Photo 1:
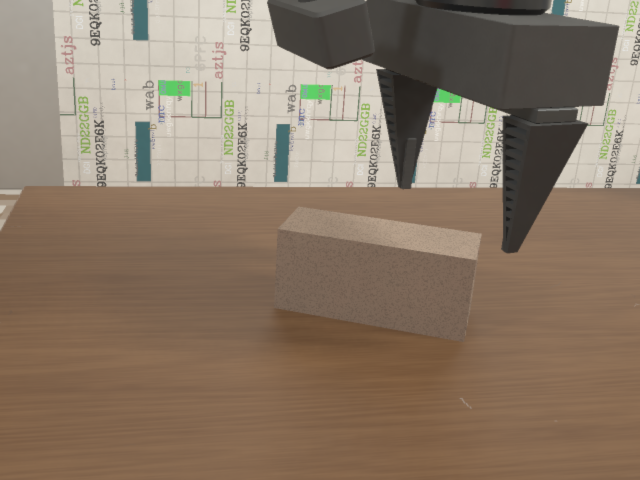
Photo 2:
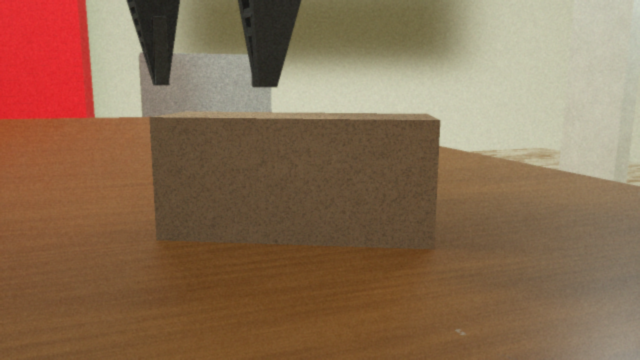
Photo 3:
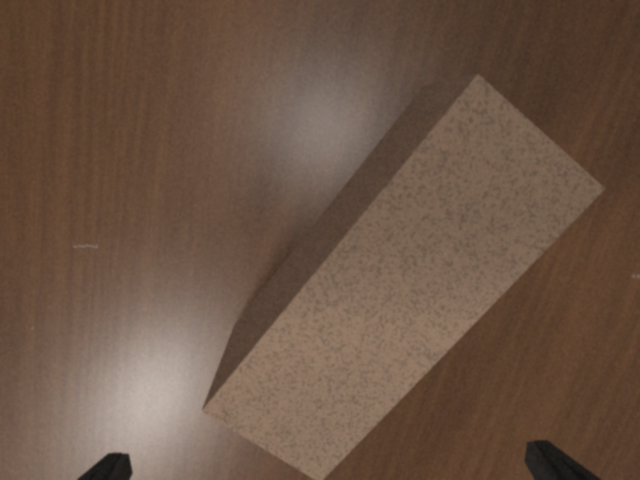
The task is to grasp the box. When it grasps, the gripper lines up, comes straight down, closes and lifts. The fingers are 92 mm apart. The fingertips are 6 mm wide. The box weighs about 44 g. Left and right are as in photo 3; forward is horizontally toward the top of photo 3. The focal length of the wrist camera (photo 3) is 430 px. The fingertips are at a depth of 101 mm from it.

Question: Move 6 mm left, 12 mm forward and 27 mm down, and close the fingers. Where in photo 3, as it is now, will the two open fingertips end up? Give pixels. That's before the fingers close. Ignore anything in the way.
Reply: (143, 353) and (464, 344)

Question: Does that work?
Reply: Yes.
